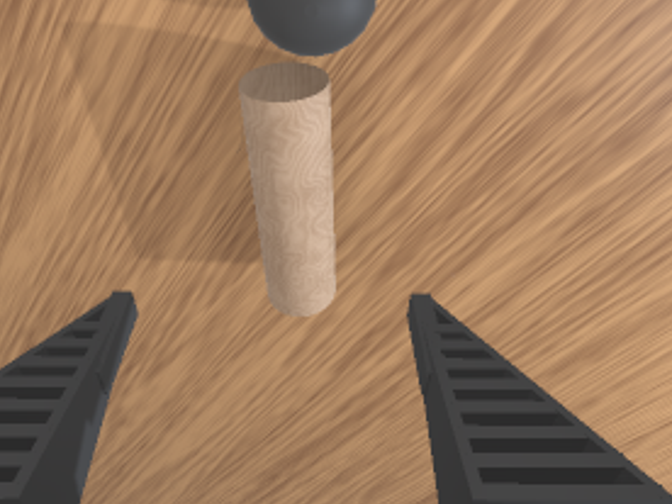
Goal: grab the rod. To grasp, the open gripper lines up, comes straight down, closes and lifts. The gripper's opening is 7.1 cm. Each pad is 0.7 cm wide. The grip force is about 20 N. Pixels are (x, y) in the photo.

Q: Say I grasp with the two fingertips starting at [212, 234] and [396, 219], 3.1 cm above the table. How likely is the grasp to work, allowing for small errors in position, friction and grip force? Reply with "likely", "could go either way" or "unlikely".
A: unlikely
